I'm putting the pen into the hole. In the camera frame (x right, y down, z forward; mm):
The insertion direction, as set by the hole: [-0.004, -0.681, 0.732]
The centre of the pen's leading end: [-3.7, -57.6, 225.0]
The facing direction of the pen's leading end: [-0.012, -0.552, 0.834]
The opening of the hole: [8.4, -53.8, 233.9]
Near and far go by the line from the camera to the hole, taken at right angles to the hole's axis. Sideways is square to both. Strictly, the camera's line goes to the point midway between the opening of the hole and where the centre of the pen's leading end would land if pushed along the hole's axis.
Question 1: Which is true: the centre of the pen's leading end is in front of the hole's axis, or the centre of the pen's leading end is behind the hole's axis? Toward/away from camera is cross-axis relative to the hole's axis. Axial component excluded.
In front
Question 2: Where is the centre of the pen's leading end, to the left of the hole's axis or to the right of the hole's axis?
Left
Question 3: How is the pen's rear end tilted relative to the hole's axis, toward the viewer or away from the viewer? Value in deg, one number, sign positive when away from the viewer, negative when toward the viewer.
-9.4
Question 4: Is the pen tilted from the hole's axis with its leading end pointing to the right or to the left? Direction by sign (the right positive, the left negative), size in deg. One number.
-0.8
